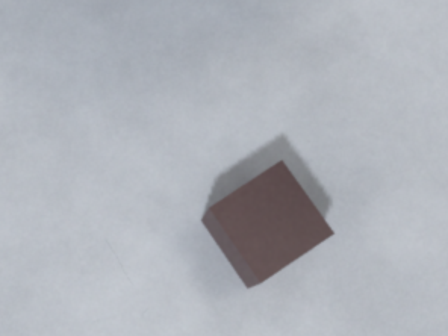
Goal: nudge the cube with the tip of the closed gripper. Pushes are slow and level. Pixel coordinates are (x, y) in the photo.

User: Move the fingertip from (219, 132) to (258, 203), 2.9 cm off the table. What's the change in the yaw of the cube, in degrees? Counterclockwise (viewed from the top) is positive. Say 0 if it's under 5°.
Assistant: 0
